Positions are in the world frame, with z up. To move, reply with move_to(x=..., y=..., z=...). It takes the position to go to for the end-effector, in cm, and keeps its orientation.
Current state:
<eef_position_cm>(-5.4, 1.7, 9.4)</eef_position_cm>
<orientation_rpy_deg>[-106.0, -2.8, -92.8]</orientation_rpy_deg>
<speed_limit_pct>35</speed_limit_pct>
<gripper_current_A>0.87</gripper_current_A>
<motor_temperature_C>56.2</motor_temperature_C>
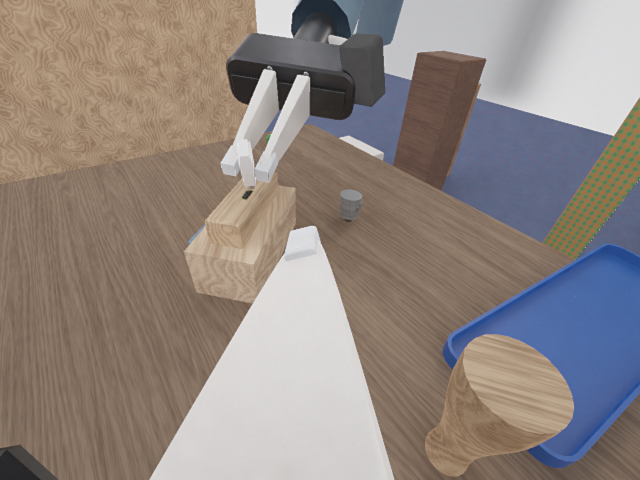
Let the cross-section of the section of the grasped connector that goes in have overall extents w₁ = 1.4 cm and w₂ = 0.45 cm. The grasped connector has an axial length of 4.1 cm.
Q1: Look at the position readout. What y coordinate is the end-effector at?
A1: 1.7
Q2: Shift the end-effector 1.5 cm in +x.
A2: move_to(x=-3.9, y=1.7, z=9.4)
